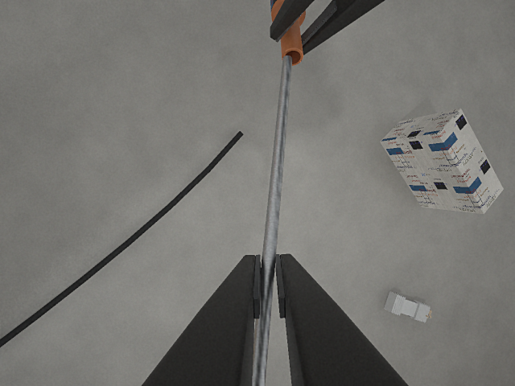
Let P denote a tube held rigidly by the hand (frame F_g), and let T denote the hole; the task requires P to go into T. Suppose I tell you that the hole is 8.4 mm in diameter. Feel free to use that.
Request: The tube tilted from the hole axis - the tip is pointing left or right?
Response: right
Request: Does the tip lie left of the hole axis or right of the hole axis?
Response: left
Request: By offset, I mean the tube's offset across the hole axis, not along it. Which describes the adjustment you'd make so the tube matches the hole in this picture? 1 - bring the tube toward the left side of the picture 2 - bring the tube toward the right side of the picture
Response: 2
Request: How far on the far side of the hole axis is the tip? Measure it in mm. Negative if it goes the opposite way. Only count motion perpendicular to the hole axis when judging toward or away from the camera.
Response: -2
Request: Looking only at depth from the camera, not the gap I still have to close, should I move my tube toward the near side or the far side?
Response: Toward the far side.
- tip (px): [287, 59]
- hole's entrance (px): [292, 57]
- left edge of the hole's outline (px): [284, 58]
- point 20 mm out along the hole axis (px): [295, 86]
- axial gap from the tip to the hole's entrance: 3 mm
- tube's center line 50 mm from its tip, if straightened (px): [294, 139]
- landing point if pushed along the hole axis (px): [287, 55]
